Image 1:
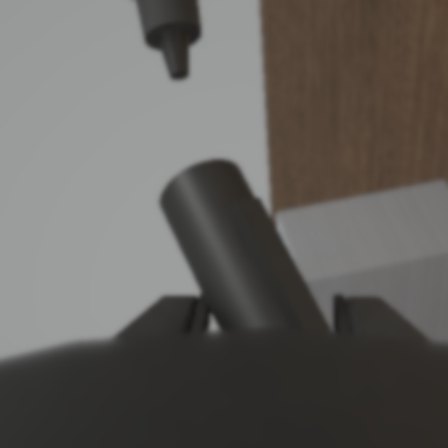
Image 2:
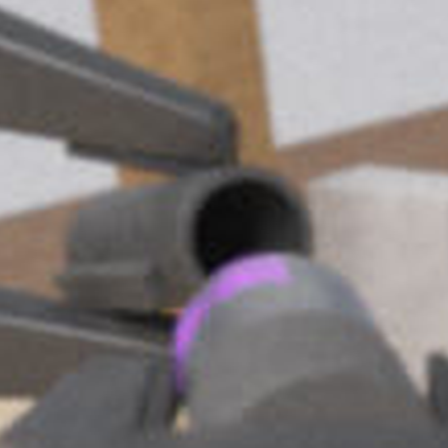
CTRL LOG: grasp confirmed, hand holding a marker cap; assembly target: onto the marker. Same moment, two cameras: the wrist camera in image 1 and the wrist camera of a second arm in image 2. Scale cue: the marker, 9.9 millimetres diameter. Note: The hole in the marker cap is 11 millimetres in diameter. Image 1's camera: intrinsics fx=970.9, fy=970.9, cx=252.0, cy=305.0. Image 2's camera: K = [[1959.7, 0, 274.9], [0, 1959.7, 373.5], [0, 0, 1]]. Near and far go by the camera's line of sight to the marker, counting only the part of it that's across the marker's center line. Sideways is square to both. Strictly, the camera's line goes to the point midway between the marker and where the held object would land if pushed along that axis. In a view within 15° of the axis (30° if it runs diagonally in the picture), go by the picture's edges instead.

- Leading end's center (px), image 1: (199, 187)
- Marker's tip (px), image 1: (179, 76)
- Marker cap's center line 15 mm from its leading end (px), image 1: (240, 267)
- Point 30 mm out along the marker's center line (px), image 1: (210, 264)
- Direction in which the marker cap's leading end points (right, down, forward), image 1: [-0.41, -0.81, 0.41]
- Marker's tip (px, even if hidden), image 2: (250, 289)
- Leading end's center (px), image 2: (247, 237)
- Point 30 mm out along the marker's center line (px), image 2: (216, 202)
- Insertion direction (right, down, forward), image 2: [0.12, 0.32, -0.94]
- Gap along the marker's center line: 17.5 mm
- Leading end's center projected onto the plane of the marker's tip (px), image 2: (271, 292)
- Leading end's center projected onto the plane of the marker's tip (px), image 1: (182, 80)
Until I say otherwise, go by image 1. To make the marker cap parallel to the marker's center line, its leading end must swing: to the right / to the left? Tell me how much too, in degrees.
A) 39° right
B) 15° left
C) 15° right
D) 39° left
C
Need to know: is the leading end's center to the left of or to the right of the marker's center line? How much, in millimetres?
0.3 mm right
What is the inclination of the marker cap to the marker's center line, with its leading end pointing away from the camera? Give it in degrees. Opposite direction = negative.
13
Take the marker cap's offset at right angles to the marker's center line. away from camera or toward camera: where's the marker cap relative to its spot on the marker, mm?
away from camera, 1.7 mm
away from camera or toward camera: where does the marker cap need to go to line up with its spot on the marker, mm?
toward camera, 1.7 mm
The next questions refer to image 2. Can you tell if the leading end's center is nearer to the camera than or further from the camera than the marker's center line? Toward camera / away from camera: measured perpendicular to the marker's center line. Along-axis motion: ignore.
Further
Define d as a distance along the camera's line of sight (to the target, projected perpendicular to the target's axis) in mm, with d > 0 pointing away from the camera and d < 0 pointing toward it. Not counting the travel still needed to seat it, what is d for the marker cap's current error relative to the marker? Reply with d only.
0.9
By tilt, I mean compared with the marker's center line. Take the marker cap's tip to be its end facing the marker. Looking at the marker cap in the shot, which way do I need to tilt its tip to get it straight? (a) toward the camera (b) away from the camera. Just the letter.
b
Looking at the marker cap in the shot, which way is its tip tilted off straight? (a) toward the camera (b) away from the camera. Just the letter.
a
